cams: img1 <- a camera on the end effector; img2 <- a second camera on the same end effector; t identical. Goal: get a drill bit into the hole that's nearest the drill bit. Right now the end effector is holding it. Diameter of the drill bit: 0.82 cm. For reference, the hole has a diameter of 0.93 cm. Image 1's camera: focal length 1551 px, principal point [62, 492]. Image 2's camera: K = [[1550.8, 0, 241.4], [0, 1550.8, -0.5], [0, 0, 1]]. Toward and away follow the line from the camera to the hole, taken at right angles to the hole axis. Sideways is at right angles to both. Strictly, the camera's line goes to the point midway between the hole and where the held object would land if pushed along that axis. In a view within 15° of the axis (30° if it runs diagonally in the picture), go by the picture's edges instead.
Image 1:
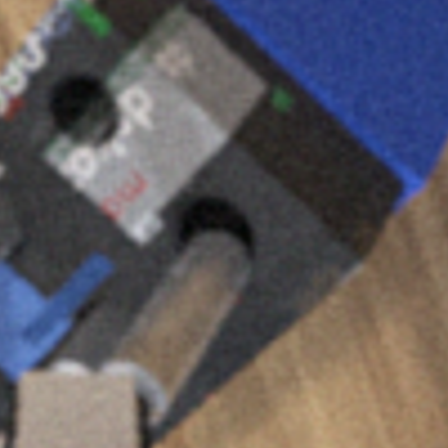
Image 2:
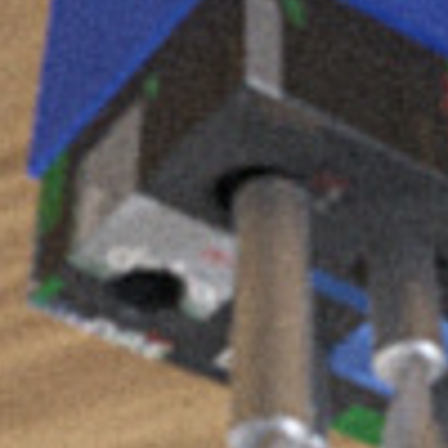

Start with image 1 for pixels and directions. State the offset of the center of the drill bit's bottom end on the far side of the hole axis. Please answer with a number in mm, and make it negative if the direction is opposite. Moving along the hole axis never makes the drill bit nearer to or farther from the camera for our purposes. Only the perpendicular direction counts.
+1.3
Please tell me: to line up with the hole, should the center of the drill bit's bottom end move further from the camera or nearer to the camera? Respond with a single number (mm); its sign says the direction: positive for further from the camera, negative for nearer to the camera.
-1.3
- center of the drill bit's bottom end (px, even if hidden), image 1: [220, 259]
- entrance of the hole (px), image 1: [212, 236]
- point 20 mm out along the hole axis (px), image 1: [155, 316]
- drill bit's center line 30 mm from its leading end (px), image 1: [136, 385]
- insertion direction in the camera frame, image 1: [0.39, -0.57, 0.72]
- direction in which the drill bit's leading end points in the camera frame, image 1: [0.38, -0.56, 0.74]
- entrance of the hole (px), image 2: [252, 198]
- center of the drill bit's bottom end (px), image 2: [272, 196]
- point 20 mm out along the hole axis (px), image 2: [253, 342]
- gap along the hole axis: 1.2 mm
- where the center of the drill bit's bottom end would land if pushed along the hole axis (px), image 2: [272, 188]
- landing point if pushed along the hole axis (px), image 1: [223, 255]
